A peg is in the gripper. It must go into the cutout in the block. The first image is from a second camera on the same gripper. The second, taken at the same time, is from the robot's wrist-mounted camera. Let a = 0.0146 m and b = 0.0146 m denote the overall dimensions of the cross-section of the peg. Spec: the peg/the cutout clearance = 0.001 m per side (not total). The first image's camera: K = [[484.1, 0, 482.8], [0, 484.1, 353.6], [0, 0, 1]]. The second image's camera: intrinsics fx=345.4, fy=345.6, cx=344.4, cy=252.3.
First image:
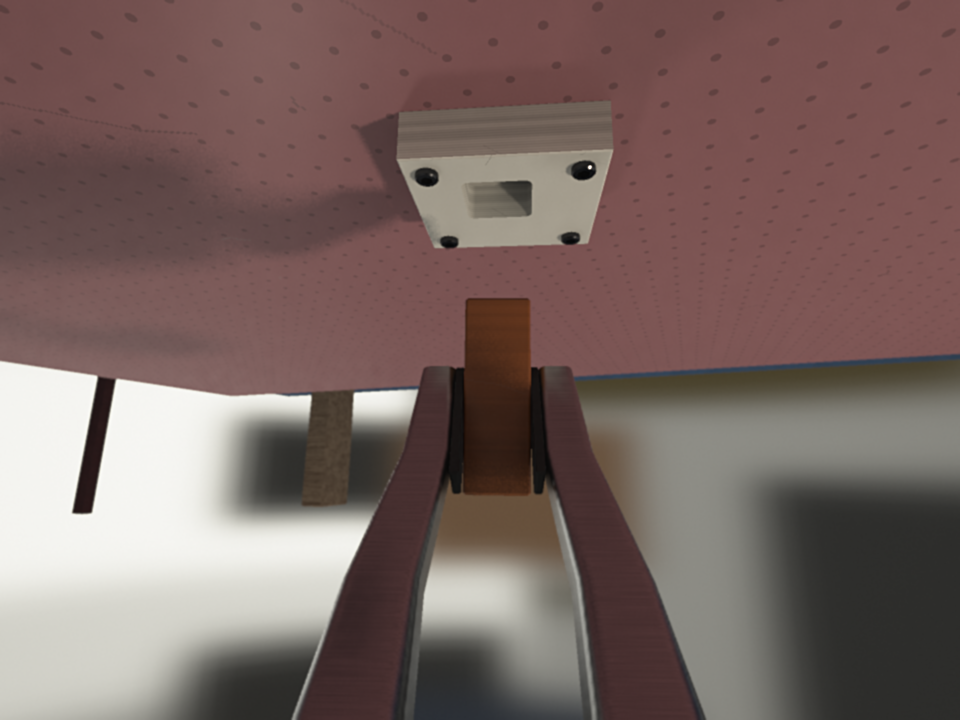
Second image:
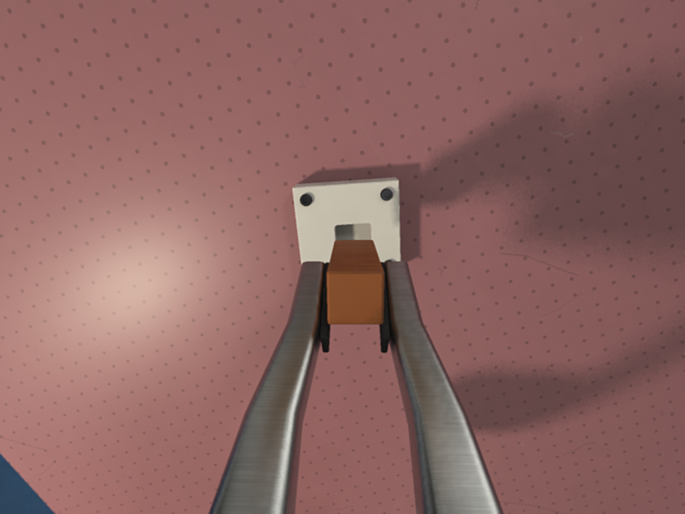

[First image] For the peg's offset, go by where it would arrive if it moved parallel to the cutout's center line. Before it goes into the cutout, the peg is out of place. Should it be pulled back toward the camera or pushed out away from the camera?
Pulled back
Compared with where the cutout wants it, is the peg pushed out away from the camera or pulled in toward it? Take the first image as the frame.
Pushed out
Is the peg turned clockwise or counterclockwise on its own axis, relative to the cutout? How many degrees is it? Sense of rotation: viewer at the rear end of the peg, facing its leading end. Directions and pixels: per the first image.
Clockwise, 3 degrees
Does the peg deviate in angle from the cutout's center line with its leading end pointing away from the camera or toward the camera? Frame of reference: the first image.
Toward
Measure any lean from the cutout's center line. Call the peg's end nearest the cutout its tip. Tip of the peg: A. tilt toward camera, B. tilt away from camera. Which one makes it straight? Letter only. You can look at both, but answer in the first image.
B
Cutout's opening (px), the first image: [498, 200]
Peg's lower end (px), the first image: [497, 304]
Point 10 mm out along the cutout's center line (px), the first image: [498, 238]
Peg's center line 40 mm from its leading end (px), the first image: [496, 477]
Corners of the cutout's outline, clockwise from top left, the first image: [460, 183], [532, 180], [531, 216], [468, 218]
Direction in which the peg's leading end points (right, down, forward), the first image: [0.01, -0.99, 0.13]
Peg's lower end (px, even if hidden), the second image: [354, 258]
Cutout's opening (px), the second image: [353, 241]
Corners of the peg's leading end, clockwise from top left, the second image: [336, 241], [371, 241], [371, 275], [336, 275]
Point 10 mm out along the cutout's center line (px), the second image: [353, 248]
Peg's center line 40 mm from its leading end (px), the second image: [355, 295]
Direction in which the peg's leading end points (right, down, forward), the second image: [0.02, -0.22, 0.97]
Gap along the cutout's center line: 26 mm
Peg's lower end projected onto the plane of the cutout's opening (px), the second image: [353, 239]
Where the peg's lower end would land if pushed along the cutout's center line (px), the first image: [498, 203]
